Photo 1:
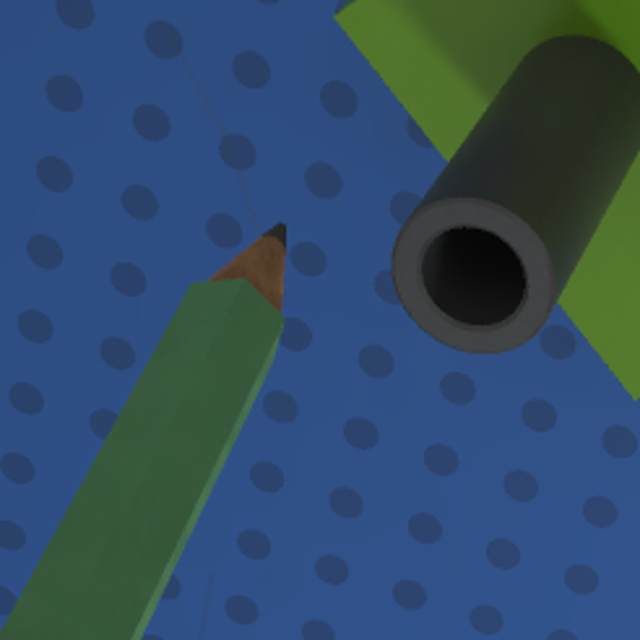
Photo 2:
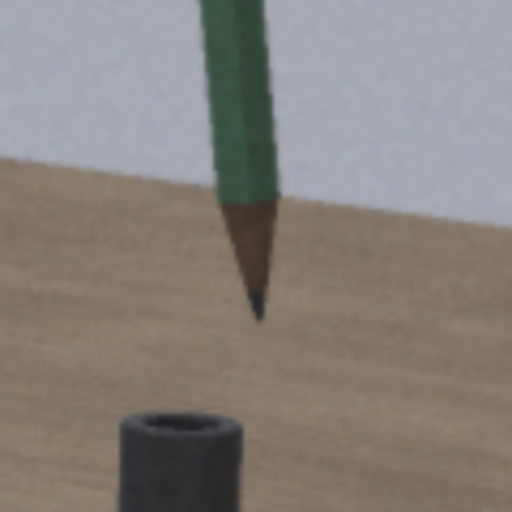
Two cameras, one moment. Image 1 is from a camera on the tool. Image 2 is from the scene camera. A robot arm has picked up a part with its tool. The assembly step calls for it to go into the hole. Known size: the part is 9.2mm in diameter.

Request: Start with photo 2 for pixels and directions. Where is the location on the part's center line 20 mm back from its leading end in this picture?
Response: [246, 168]
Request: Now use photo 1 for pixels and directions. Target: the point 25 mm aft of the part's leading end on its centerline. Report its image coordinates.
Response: [204, 378]
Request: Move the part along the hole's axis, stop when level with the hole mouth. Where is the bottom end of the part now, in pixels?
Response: [318, 181]
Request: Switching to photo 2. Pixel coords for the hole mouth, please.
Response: [182, 422]
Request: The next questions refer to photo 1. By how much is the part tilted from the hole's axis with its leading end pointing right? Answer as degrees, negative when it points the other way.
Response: -2.3
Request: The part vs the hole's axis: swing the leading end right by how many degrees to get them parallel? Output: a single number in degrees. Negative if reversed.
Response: 2.3
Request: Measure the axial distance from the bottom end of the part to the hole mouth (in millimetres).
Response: 11.1
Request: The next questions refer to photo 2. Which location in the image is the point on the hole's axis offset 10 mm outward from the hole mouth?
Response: [184, 344]
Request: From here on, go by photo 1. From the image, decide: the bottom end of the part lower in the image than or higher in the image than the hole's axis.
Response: Higher
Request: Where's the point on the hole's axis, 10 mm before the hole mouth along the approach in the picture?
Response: [444, 322]
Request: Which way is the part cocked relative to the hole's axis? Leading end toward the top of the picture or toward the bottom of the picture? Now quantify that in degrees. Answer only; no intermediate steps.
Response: 6.8° up
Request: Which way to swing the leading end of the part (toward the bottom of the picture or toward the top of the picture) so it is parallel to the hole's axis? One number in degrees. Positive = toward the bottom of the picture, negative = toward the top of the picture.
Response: 6.8
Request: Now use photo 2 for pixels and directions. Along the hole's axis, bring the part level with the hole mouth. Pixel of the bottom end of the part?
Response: [256, 405]
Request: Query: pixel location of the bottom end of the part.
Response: [259, 321]
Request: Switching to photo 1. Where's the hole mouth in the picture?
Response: [472, 278]
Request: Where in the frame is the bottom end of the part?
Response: [281, 227]
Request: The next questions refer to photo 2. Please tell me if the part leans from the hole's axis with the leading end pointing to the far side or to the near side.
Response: Far side
